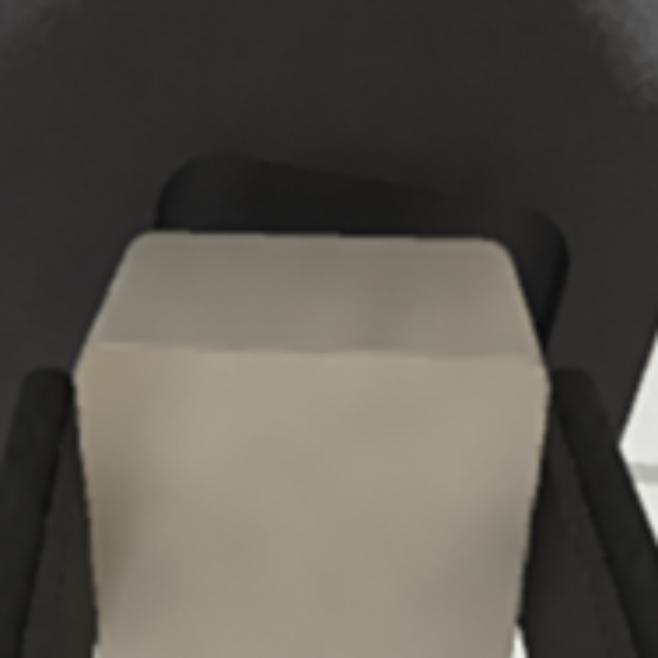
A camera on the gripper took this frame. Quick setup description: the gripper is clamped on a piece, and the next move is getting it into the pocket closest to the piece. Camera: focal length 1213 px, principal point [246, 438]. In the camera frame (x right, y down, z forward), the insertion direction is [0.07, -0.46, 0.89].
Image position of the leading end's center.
[312, 407]
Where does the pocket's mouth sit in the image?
[335, 372]
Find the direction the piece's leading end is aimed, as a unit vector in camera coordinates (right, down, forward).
[0.07, -0.49, 0.87]
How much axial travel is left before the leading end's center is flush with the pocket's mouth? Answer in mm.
13.2 mm
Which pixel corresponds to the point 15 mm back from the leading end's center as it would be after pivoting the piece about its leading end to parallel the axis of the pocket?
[309, 489]
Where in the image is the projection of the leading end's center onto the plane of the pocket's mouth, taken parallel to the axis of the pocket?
[315, 349]
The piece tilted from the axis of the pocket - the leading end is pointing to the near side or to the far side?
Near side
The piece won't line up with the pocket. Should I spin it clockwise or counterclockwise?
Spin it 8.9° clockwise.
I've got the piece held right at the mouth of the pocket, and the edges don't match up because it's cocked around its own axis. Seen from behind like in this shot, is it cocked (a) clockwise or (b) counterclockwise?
b
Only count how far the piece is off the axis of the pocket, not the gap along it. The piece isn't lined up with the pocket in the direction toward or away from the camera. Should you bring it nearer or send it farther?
Farther
